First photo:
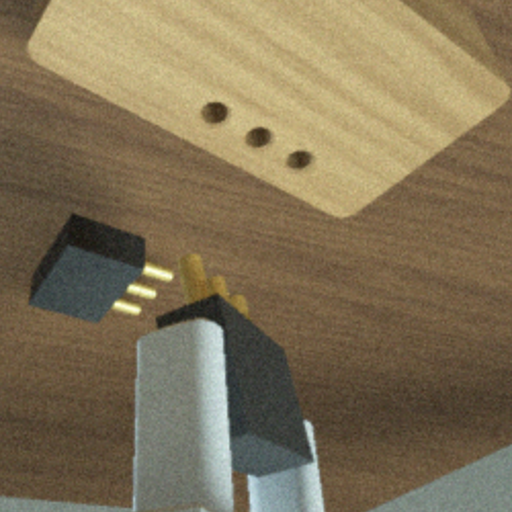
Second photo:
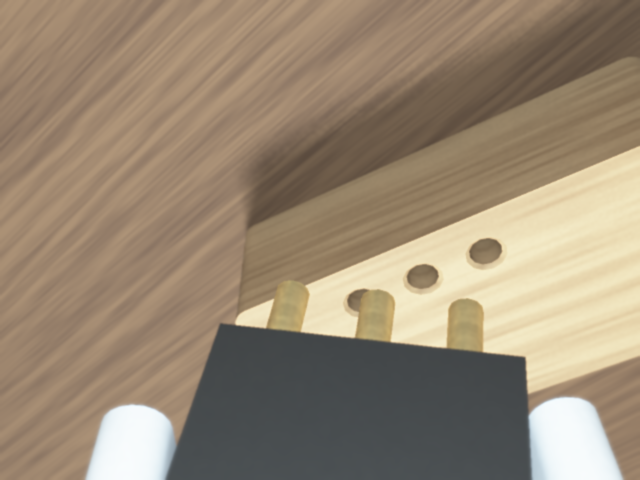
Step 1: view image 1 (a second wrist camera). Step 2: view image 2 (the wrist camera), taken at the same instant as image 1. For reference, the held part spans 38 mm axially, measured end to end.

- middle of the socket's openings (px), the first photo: (258, 139)
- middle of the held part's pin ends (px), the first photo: (213, 281)
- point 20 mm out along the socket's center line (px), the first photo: (267, 209)
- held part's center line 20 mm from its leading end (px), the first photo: (233, 367)
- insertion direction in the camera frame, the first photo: [-0.01, -0.82, 0.57]
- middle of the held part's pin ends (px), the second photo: (378, 301)
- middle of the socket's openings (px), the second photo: (423, 279)
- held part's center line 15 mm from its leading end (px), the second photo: (365, 387)
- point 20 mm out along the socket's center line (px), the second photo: (438, 359)
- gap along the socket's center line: 25 mm
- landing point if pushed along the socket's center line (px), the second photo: (367, 200)
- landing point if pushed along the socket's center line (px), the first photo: (208, 195)
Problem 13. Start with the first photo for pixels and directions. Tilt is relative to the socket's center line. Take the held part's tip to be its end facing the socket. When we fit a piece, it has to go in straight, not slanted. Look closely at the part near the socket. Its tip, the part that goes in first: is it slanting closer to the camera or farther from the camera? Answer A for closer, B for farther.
A
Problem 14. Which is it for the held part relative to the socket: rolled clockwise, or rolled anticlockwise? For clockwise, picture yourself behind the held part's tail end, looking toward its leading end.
clockwise
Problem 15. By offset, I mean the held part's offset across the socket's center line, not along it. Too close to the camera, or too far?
Too far.
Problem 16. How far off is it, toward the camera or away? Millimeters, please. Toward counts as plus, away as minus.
-16 mm
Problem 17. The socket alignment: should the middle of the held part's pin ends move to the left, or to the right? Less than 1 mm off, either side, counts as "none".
right
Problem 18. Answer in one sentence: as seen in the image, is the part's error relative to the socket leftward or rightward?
Its error is leftward.
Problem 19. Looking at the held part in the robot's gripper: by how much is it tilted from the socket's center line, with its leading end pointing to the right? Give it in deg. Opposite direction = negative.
-8
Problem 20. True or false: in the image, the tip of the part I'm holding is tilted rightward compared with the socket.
False
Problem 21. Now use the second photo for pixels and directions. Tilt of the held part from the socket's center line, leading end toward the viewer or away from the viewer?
toward
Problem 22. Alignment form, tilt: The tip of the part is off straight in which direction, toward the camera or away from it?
The tip is off straight by 3° toward the camera.
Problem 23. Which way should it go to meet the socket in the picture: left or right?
Right
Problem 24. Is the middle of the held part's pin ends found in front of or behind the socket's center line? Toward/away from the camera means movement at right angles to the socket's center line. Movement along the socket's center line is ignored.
in front
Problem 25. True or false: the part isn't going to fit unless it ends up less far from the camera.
False
